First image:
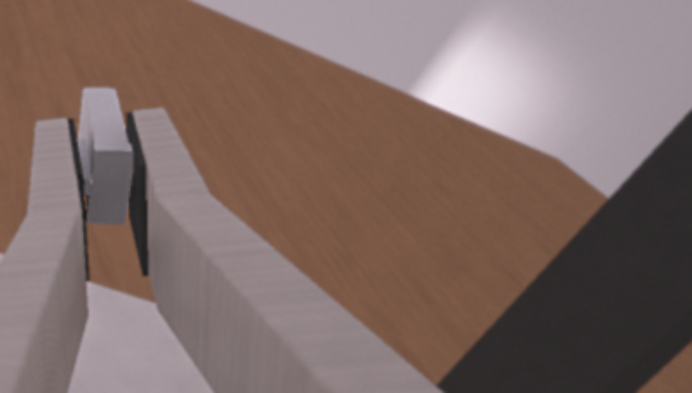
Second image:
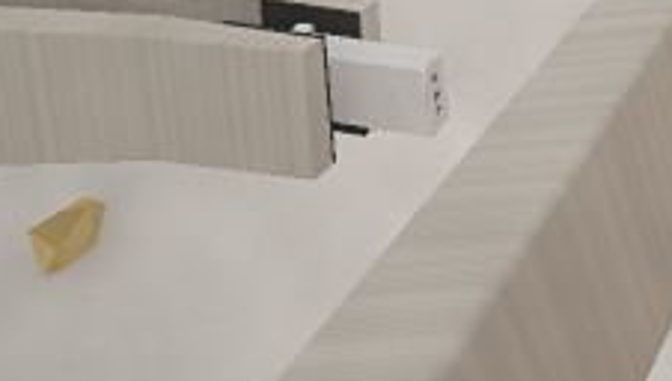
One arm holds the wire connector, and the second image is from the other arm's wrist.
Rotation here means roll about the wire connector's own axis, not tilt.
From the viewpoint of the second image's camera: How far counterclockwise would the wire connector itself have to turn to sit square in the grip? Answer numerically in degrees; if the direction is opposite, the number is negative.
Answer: -9

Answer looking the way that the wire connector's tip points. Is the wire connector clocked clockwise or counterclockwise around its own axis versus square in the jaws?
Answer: Clockwise
